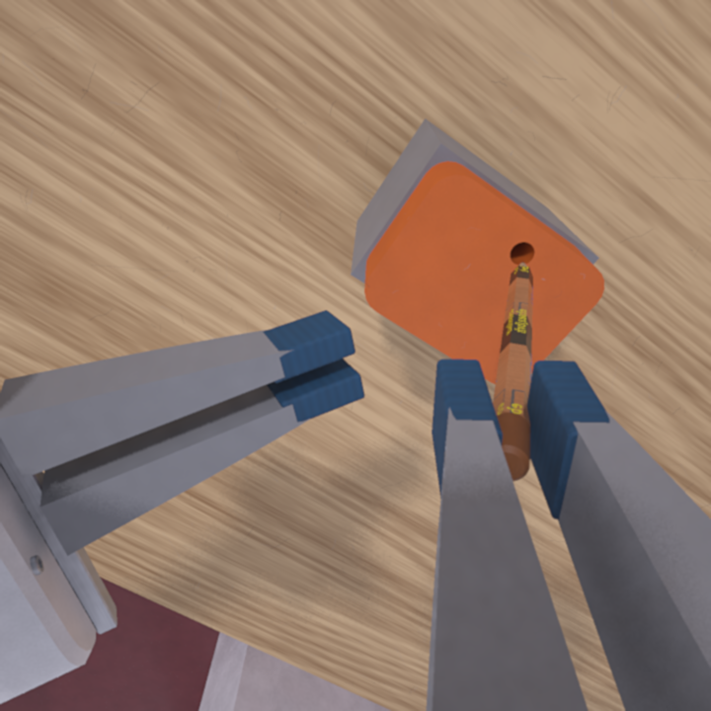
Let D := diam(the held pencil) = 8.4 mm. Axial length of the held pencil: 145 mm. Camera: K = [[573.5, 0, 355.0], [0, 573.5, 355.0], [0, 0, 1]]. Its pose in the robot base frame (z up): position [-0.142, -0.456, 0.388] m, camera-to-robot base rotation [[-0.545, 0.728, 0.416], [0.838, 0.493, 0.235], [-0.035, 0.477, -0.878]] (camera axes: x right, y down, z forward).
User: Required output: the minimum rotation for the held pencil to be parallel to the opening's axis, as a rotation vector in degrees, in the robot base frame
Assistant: [-13, -5, 0]

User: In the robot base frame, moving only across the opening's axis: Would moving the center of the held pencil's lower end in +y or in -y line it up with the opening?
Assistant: +y

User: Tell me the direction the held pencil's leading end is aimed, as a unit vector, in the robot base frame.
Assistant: [-0.09, 0.23, -0.97]

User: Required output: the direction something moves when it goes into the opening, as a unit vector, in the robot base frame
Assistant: [0.00, 0.00, -1.00]

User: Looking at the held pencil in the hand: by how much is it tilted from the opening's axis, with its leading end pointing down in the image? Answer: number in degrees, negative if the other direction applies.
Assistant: 3.1

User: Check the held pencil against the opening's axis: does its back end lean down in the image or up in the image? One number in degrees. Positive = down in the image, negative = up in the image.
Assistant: -3.1

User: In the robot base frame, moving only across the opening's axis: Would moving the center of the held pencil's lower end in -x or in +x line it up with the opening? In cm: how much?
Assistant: 0.16 cm -x

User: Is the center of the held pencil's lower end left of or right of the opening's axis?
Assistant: left

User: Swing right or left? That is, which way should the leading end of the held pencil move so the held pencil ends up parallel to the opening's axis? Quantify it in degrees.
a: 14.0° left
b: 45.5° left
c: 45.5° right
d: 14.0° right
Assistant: a

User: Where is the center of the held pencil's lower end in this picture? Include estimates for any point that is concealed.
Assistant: [522, 262]

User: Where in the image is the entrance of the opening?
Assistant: [522, 253]

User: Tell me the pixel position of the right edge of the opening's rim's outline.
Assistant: [534, 253]

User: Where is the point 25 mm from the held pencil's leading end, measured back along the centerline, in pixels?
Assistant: [521, 281]

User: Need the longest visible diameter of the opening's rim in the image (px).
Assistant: 26

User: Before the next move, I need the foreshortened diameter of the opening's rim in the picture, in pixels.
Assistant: 22

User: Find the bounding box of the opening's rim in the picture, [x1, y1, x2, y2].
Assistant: [509, 242, 534, 265]

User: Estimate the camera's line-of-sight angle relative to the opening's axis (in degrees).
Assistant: 22.9

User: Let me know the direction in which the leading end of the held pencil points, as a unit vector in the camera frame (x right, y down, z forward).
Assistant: [0.28, -0.41, 0.87]

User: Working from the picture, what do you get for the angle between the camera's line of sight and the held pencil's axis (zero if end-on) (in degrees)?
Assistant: 15.4

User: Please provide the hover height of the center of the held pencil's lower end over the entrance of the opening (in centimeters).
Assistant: 0.93

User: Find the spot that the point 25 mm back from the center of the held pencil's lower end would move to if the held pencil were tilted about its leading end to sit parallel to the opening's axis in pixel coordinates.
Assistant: [537, 285]

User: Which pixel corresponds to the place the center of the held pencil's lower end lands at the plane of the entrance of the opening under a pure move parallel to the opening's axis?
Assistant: [518, 255]

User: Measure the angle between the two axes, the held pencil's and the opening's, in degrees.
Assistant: 14.3
